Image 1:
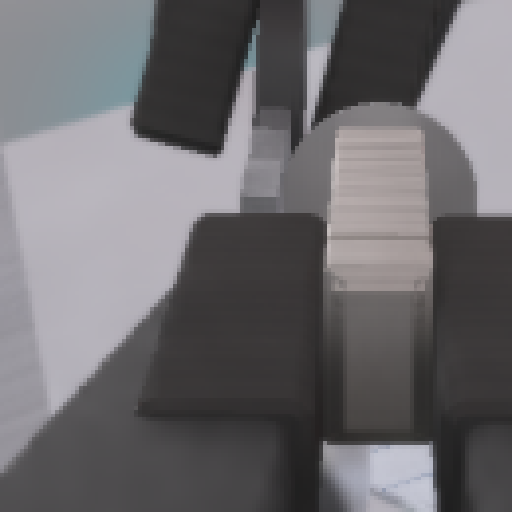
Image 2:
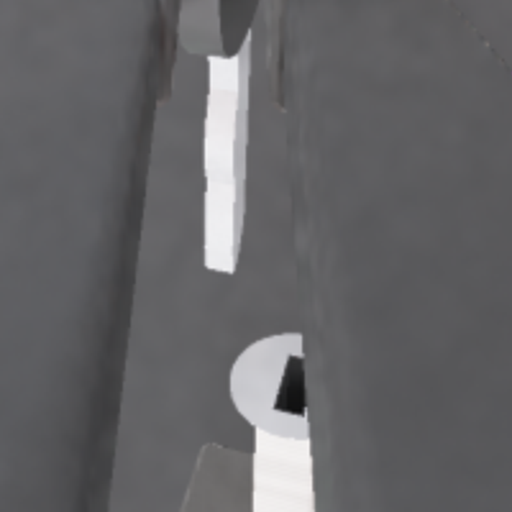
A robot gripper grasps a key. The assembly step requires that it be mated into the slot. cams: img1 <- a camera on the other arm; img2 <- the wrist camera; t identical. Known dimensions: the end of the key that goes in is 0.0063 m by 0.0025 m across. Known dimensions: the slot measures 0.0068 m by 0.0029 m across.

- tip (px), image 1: (258, 210)
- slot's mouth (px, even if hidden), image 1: (379, 198)
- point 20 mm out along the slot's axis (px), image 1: (379, 132)
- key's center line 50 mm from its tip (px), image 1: (286, 97)
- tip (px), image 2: (222, 263)
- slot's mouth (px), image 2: (296, 385)
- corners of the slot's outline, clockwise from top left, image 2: (288, 354), (319, 361), (303, 417), (272, 409)
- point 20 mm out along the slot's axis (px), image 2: (304, 220)
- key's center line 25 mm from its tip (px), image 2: (229, 37)
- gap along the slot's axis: 9.8 mm
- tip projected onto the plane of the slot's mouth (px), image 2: (220, 340)
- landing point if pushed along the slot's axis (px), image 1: (250, 247)

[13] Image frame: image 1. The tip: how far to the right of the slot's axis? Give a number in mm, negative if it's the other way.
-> -8.1

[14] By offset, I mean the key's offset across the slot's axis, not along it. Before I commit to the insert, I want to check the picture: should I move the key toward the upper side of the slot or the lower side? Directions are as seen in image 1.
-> Move it toward the upper side in the picture.

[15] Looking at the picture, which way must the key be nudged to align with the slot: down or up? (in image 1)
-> Up

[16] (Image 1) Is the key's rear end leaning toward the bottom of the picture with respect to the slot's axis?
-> yes

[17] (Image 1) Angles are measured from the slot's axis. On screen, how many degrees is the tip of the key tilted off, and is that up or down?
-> 3°, up

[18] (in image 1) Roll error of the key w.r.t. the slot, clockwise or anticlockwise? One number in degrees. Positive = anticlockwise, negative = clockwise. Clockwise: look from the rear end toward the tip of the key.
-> +2

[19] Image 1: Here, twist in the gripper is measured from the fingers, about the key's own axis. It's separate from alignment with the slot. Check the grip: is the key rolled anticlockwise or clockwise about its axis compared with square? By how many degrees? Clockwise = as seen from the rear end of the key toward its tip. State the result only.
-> clockwise, 12 degrees
